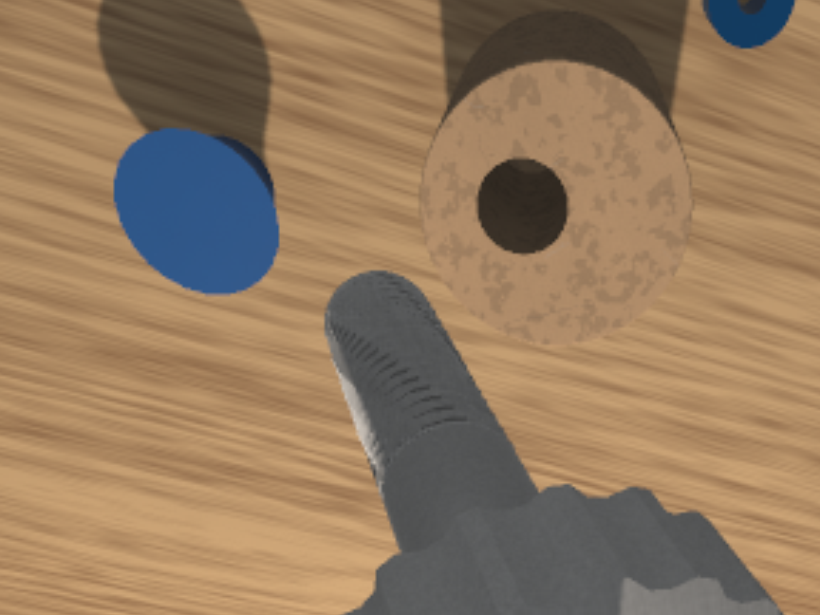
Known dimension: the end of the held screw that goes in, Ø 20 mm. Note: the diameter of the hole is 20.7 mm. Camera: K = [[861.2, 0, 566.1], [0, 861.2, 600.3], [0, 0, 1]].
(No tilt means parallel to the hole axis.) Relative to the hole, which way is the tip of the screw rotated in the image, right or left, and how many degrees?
Left, 18.8 degrees
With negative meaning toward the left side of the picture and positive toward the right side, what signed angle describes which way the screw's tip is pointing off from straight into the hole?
-18.8°
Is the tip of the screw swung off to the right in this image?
No.
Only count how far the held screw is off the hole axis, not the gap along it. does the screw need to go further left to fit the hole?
no
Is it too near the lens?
No
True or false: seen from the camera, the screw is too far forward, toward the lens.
False
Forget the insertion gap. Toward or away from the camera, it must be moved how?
Toward the camera
